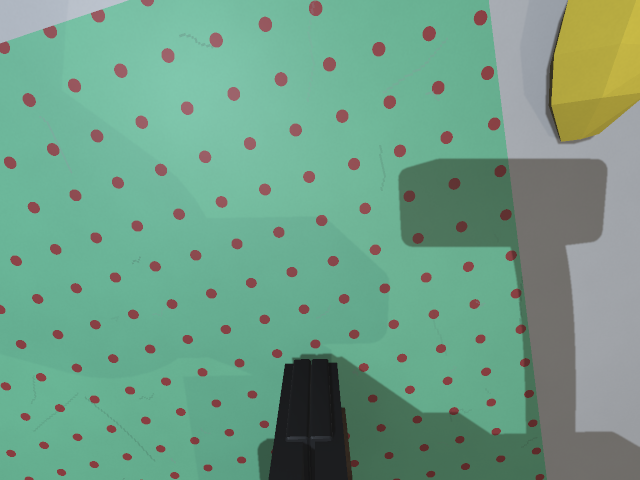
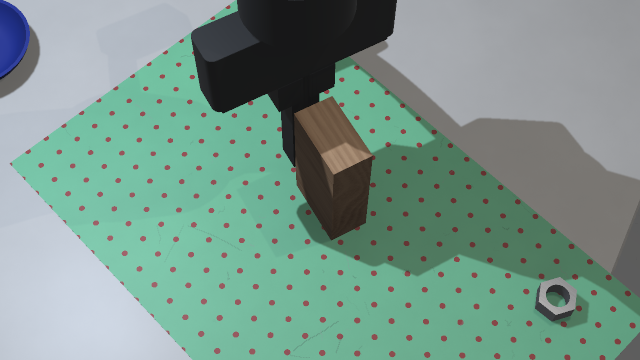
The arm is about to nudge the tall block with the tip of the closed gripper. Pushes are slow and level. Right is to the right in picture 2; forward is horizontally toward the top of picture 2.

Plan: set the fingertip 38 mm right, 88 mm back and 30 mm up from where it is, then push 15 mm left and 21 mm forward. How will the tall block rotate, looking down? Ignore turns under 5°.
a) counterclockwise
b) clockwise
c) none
b
